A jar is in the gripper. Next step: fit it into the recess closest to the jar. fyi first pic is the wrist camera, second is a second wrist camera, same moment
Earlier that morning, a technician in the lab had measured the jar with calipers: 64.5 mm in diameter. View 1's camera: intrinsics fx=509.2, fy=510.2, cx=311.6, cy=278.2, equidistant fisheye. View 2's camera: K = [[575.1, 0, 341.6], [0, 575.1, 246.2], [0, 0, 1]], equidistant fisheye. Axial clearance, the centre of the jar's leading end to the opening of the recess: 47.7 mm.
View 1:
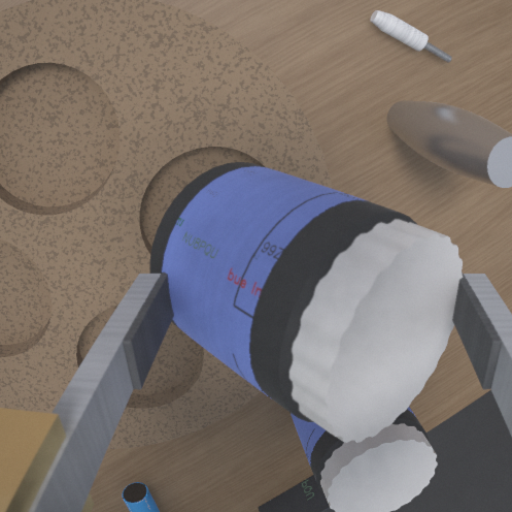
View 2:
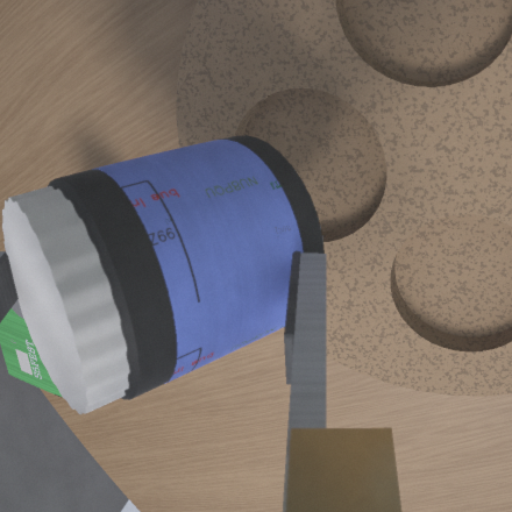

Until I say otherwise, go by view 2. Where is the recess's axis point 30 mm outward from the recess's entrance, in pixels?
(279, 195)
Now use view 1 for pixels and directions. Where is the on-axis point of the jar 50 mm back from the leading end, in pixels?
(327, 303)
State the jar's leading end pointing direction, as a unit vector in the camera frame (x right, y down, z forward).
[-0.71, -0.36, 0.60]
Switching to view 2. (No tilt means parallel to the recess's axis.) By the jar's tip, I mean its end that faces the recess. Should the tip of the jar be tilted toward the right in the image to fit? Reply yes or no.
no
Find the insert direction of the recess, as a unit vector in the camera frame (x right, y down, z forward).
[0.25, -0.44, 0.86]
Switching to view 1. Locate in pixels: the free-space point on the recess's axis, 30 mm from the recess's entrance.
(220, 244)
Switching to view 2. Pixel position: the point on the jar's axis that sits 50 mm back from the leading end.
(126, 277)
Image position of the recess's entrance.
(305, 168)
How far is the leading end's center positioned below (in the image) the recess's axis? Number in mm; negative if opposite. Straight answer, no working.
5.4
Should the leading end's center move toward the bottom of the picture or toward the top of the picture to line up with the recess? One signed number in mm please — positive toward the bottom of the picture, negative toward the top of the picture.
-5.4
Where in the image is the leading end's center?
(261, 230)
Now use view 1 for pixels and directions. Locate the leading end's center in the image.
(225, 249)
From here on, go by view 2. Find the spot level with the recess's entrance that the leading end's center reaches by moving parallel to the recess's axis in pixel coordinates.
(305, 181)
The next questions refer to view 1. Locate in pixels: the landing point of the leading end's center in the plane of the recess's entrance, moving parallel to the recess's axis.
(212, 207)
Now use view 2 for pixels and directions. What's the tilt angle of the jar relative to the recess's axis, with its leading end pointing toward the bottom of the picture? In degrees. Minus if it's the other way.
3
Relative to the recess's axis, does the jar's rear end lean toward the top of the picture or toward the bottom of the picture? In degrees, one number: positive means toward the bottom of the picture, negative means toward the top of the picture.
-3
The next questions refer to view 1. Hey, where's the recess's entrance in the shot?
(212, 218)
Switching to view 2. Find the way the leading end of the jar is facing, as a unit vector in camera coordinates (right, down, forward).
[0.70, -0.28, 0.66]
